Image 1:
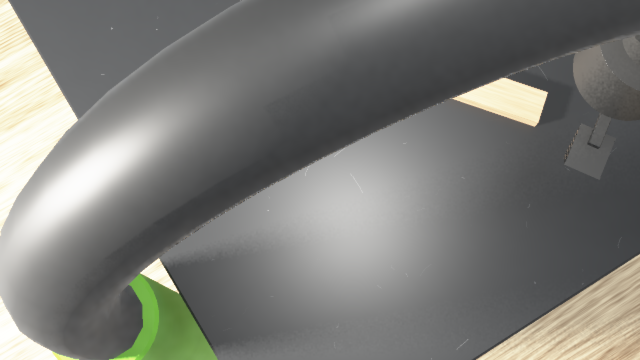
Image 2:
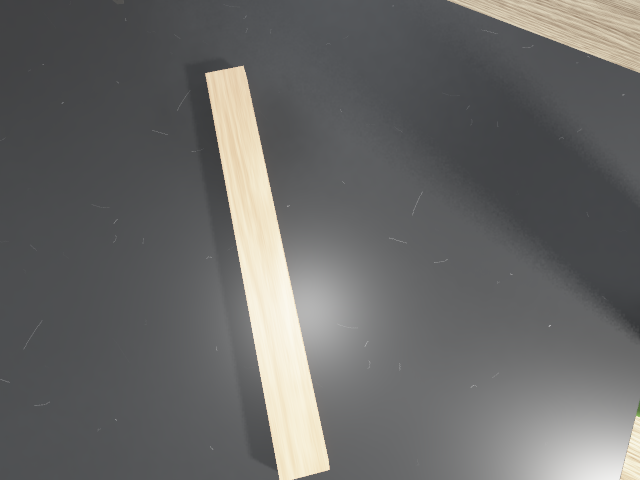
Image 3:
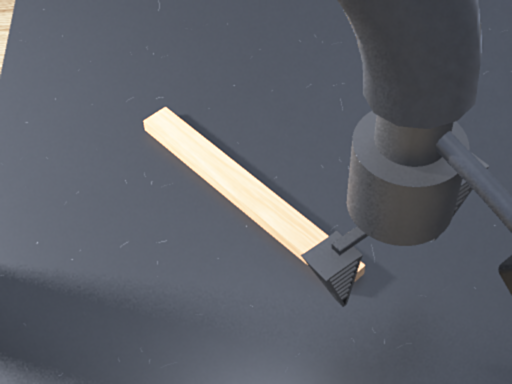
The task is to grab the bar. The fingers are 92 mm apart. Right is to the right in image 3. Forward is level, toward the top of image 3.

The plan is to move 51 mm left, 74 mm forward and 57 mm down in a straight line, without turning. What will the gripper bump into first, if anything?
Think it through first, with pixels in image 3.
Path of the gripper's tip: [388, 268] to [315, 236]
Height above the table: 50 mm to -7 mm
After 93 mm, a finger hits the table at [277, 266].
Answer: The table
